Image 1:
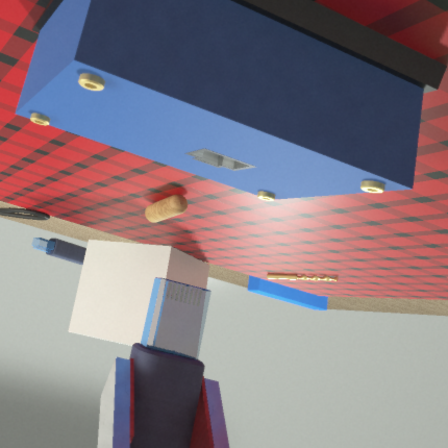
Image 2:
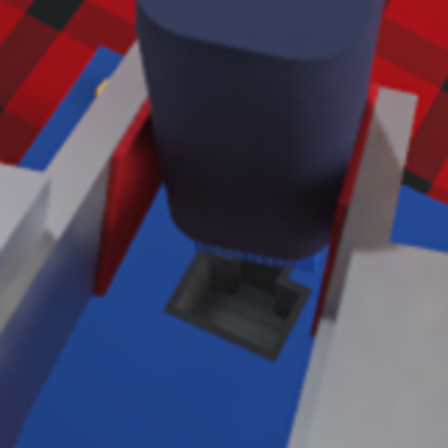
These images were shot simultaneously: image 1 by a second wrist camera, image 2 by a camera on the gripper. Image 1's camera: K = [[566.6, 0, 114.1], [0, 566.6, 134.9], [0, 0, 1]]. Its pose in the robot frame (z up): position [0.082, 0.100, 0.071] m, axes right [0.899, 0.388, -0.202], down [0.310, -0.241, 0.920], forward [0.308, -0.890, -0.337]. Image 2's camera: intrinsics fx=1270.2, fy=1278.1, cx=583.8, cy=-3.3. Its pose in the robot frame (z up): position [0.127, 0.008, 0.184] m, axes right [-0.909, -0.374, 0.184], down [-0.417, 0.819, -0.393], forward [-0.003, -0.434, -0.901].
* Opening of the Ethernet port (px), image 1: [220, 160]
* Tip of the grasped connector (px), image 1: [182, 283]
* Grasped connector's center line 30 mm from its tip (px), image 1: [153, 425]
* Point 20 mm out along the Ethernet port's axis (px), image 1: [203, 241]
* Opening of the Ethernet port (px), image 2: [238, 300]
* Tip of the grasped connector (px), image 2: [263, 230]
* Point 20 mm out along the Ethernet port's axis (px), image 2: [236, 249]
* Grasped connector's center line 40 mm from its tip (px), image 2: [265, 55]
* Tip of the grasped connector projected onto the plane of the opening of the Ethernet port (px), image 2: [263, 310]
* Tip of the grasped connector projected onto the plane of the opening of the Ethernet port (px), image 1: [209, 156]

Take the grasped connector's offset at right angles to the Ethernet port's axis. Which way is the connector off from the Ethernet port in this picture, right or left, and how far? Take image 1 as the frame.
Left, 3 mm

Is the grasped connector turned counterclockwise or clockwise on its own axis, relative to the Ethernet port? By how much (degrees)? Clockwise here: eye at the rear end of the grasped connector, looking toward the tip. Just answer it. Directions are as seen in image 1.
Counterclockwise, 14°

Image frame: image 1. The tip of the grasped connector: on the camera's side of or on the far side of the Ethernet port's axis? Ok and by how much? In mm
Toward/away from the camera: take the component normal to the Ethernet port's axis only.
Camera's side, 1 mm

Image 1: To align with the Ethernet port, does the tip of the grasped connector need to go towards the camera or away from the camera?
Away

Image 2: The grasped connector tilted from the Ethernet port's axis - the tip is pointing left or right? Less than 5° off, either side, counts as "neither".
neither
